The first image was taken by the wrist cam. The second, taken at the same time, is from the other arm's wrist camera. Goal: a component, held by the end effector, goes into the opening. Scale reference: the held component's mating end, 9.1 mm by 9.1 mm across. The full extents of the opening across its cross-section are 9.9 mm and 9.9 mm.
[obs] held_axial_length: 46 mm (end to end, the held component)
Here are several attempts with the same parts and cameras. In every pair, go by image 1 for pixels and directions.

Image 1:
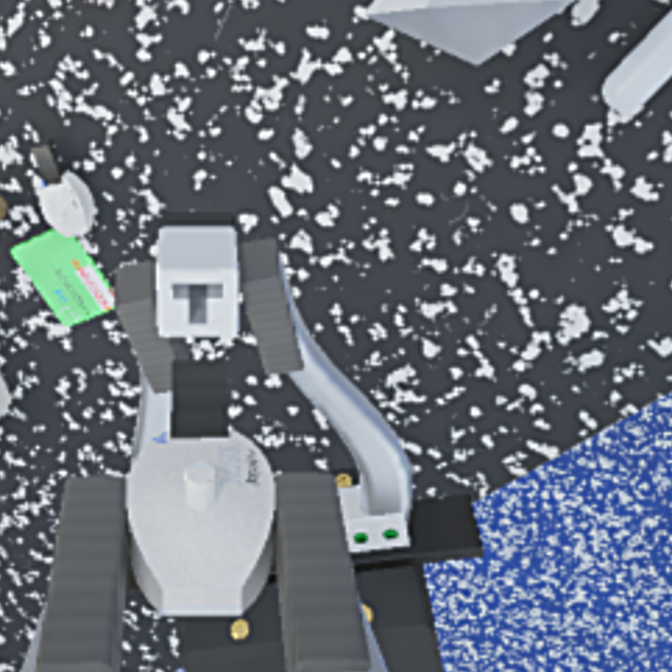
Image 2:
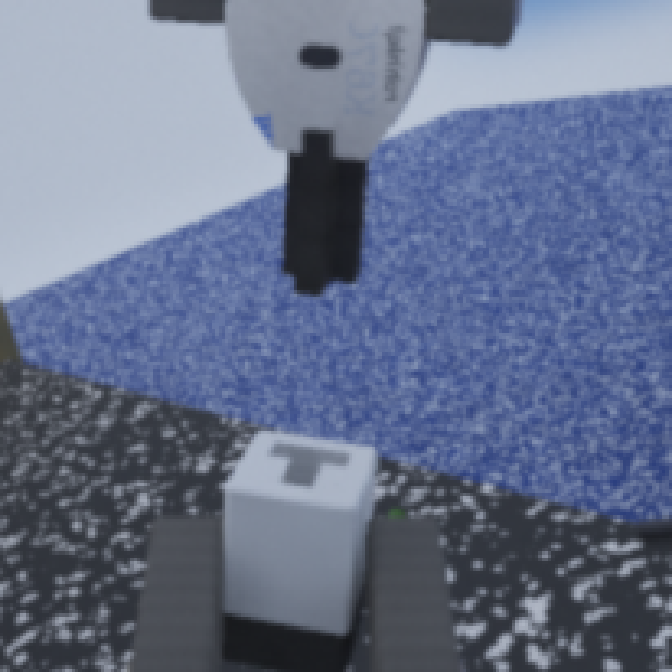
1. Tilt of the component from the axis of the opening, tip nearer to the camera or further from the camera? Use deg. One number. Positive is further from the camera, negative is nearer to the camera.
0
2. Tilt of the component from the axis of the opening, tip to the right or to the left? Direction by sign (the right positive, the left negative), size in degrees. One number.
0
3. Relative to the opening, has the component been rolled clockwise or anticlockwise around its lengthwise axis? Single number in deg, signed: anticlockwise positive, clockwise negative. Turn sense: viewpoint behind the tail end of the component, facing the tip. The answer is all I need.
0
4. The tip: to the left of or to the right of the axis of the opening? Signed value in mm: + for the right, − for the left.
0
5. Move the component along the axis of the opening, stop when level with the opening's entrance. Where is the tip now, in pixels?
(197, 304)
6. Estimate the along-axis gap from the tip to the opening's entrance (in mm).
23 mm

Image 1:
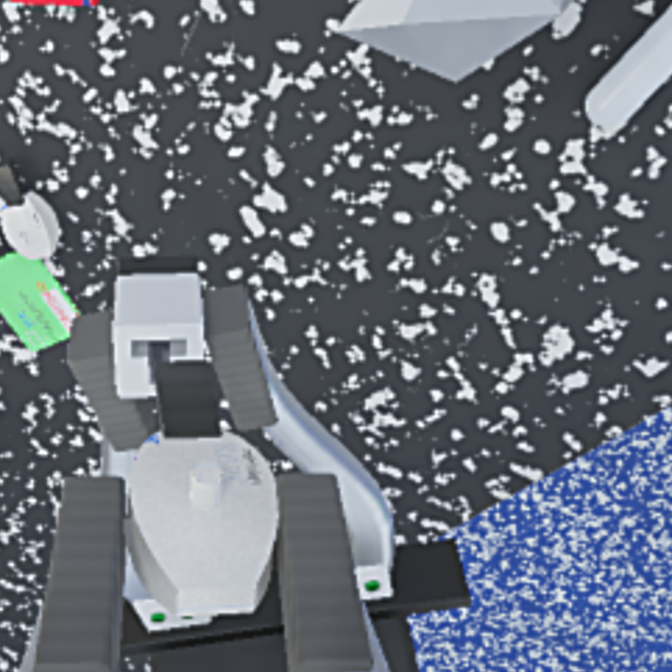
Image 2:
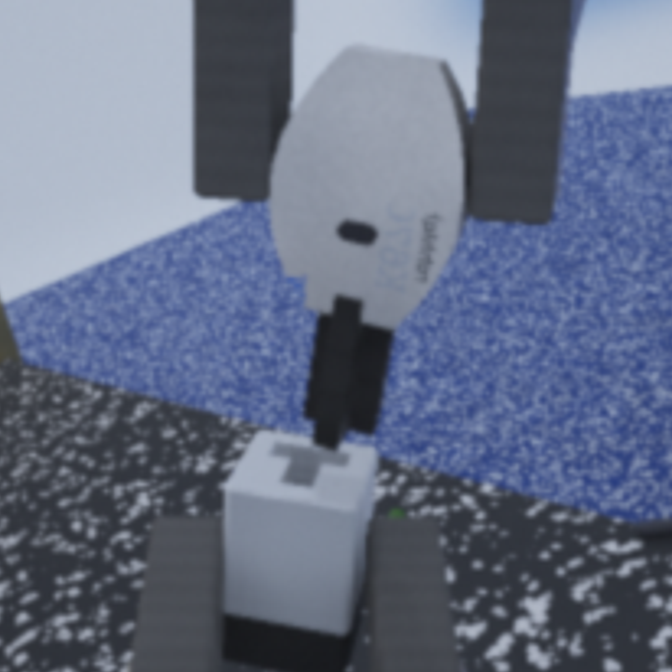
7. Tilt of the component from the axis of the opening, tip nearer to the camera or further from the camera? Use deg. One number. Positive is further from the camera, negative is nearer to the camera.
0
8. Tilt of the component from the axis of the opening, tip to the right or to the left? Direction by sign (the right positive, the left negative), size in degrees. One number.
-5
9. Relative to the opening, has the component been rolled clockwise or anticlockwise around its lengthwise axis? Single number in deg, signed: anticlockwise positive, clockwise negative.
-4
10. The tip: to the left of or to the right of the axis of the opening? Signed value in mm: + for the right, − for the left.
3
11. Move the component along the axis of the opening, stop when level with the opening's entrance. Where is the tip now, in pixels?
(178, 362)
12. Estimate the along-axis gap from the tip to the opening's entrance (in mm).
5 mm

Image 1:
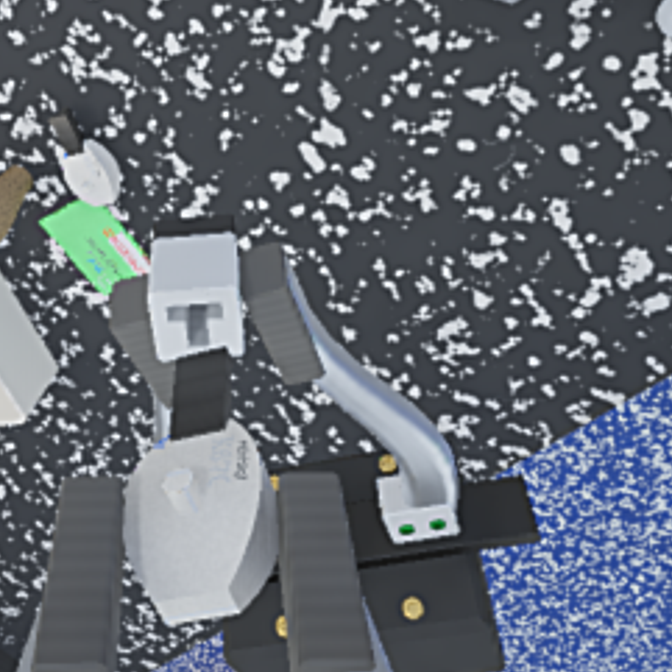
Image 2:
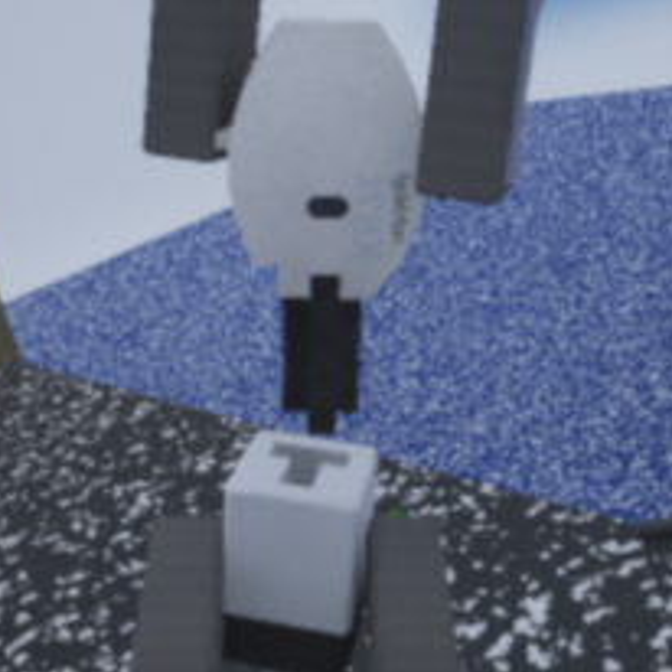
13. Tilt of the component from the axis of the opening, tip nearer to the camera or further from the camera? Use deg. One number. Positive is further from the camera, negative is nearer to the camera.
0
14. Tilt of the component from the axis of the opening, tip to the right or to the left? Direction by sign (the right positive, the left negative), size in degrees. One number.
2
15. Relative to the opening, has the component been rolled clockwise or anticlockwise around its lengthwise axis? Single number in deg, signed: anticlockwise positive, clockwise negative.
14
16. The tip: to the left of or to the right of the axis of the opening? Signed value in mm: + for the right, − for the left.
2
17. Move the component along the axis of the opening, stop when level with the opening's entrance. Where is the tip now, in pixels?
(210, 338)
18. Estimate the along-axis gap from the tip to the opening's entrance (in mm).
8 mm

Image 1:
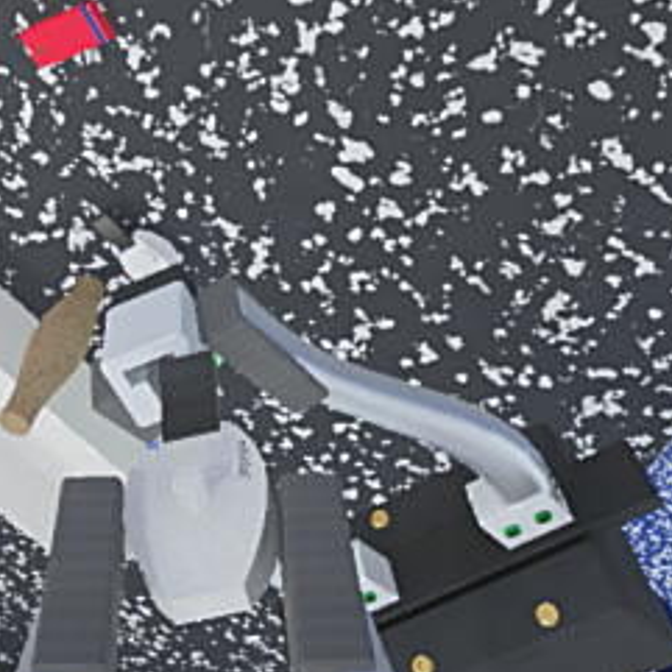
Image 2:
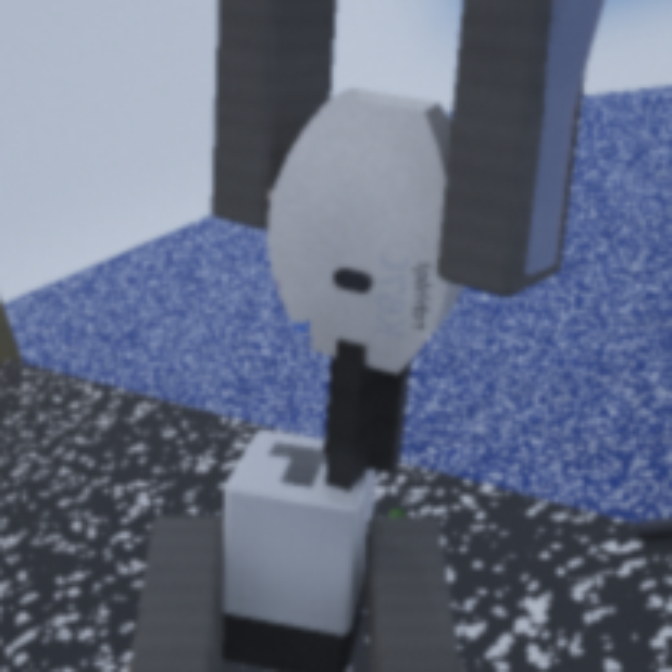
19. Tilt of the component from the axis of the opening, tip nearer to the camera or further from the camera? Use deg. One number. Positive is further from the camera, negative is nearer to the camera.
-3
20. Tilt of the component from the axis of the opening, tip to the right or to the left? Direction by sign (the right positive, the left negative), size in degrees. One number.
-3
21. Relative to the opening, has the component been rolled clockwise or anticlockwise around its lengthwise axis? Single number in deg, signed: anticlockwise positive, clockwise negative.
-12
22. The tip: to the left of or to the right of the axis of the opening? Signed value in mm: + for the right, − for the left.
5
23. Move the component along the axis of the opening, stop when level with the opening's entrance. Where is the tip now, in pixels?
(190, 371)
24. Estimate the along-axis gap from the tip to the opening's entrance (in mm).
0 mm

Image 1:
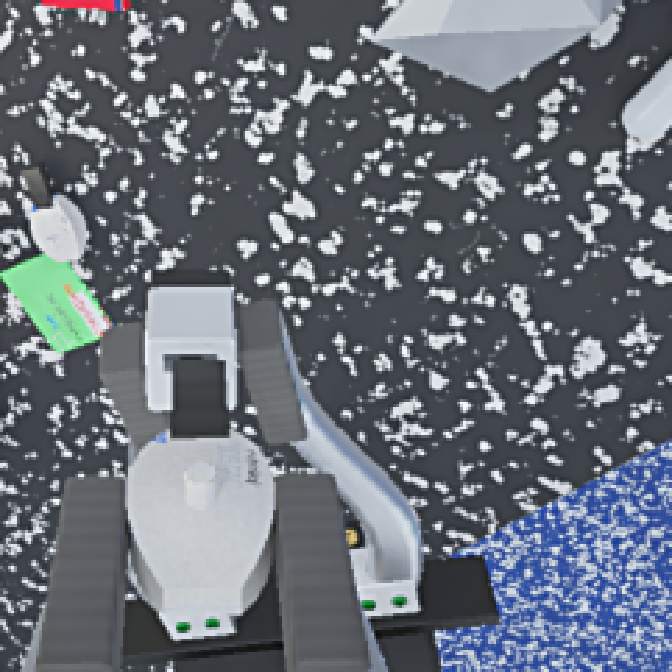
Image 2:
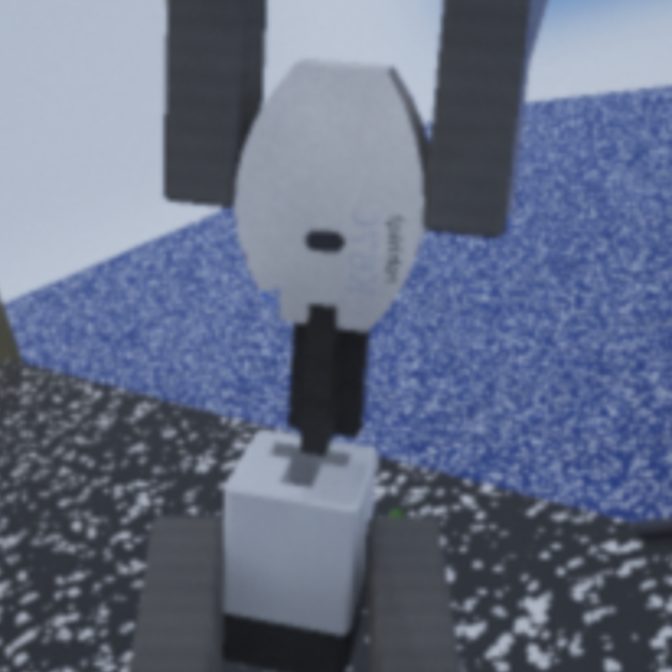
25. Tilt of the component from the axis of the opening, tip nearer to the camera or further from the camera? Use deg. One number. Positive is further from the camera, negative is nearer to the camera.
0
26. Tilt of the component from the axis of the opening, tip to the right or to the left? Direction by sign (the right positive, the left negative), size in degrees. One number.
0
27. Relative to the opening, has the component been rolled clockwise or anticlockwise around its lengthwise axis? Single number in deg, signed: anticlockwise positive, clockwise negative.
0
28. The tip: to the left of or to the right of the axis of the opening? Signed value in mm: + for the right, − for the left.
1
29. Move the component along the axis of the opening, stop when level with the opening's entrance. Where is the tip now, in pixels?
(198, 368)
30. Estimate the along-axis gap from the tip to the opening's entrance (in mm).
3 mm
